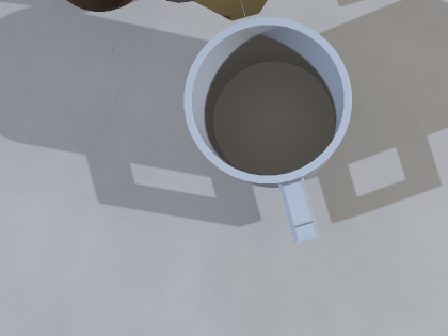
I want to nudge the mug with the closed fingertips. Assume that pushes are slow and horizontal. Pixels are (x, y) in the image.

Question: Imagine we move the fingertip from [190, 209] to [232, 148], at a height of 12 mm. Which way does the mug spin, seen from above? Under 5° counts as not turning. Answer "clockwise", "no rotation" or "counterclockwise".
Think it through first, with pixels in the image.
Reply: In the image, it goes mostly up.
The center of mass is at [275, 124]. Projected to the push's height, it's at [276, 129].
The push's line passes left of the center of mass.
Pushing up, left of the center of mass, turns it clockwise.
Answer: clockwise
